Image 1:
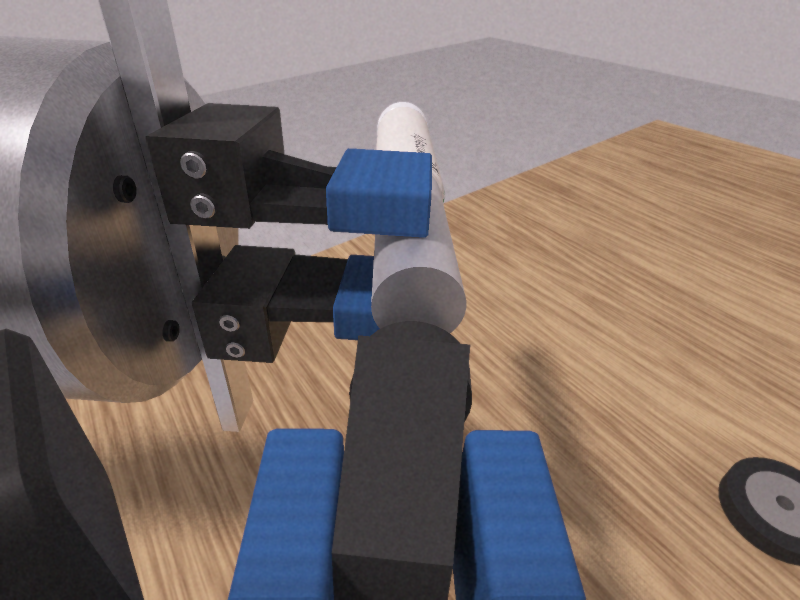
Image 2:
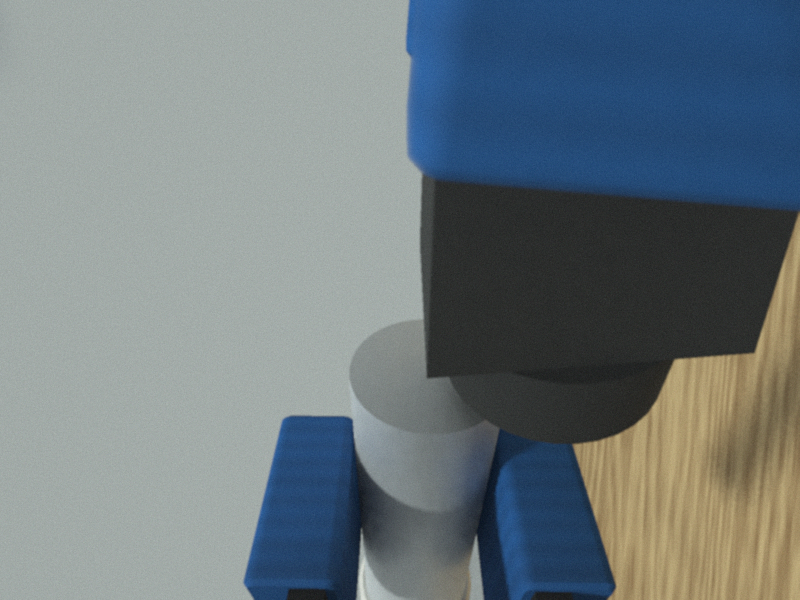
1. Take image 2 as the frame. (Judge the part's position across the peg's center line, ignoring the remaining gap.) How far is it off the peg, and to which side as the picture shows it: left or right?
12.5 mm to the right

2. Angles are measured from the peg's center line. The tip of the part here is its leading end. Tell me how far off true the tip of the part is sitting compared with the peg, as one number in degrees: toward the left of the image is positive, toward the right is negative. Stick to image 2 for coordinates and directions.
-5.9°

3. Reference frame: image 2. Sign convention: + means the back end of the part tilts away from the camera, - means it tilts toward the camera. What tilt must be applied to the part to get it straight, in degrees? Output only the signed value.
+8.1

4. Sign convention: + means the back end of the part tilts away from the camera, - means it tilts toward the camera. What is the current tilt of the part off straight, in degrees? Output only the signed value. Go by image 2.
-8.1
